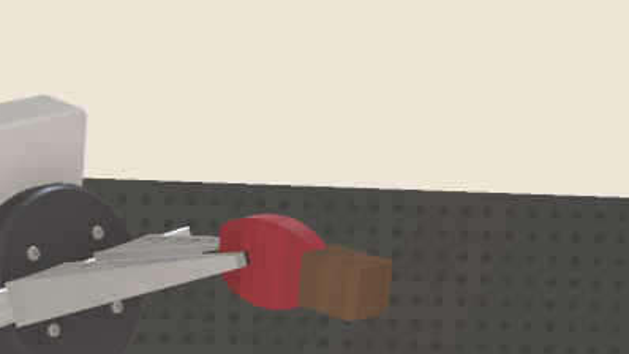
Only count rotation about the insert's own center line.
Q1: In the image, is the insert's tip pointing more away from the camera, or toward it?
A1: Toward

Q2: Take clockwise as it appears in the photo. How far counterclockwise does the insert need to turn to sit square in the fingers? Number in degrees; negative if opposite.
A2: 5.8
